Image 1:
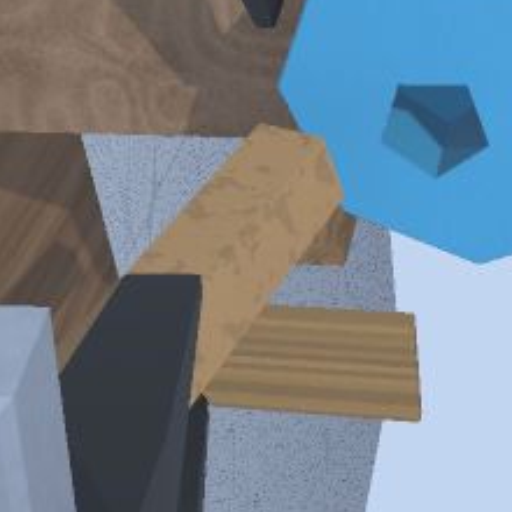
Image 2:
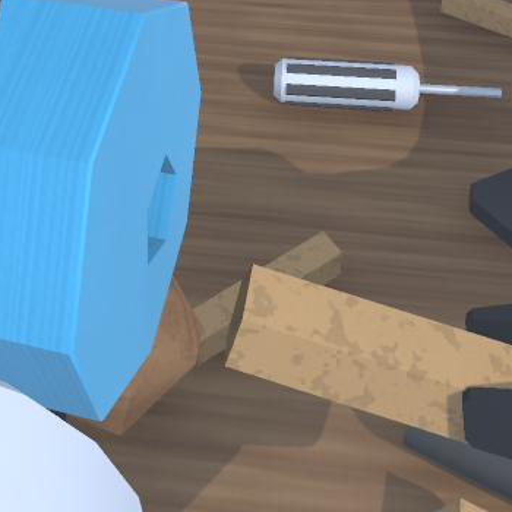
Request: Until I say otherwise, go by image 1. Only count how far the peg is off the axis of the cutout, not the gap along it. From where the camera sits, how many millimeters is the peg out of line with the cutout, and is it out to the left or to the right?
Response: 16.5 mm, to the left
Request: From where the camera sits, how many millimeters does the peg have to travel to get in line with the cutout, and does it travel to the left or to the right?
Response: 16.5 mm, to the right
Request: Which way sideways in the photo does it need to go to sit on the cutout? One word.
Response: right
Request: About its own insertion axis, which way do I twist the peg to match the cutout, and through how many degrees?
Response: Counterclockwise, through 4 degrees.
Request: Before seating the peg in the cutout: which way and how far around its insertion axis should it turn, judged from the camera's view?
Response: counterclockwise 4°
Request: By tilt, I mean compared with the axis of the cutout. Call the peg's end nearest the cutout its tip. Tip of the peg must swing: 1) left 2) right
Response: 1
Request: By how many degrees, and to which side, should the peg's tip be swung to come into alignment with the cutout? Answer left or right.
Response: 11 degrees, left
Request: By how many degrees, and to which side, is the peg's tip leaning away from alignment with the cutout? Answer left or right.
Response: 11 degrees, right
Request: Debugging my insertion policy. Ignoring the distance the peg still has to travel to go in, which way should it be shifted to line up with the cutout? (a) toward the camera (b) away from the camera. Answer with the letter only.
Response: a
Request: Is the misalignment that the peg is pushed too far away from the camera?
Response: Yes
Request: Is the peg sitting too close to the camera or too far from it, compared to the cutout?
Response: Too far
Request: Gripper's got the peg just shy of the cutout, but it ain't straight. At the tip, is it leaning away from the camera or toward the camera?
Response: Toward
